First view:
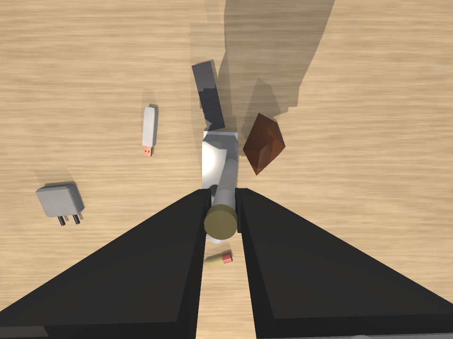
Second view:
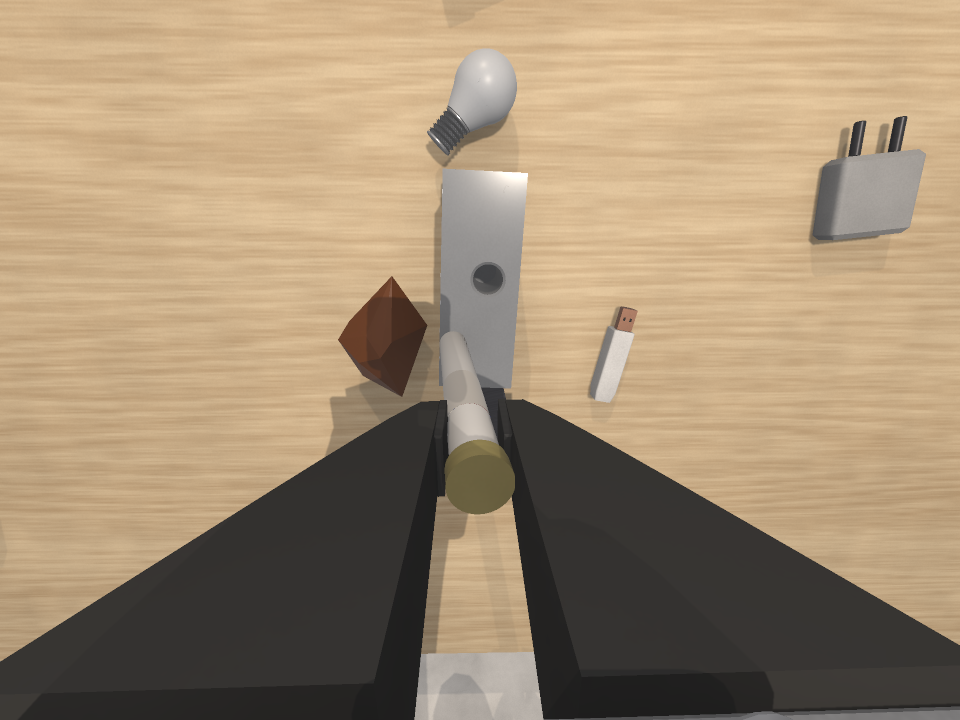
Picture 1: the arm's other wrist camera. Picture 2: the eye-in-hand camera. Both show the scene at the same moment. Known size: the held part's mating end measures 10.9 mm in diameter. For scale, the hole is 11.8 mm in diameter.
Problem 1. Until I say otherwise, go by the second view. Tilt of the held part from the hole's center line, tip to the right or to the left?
left
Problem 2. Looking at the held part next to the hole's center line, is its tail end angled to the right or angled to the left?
right
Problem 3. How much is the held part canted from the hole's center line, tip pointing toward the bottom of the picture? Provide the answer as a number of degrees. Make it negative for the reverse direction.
-1
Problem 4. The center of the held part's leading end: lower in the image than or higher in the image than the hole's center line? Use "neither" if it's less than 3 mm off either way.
lower
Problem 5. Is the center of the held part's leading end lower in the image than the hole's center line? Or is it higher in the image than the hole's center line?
lower
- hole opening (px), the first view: (215, 191)
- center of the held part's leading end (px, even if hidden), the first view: (231, 164)
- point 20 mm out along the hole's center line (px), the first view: (214, 201)
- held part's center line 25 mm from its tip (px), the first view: (229, 173)
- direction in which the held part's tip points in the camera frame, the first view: [0.08, -0.28, 0.96]
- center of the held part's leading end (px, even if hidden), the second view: (452, 343)
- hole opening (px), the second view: (488, 280)
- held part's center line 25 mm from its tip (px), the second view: (456, 364)
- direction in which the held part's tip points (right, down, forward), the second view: [-0.11, -0.32, 0.94]
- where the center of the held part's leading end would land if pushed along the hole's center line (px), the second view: (452, 343)
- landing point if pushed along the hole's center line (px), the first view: (231, 164)
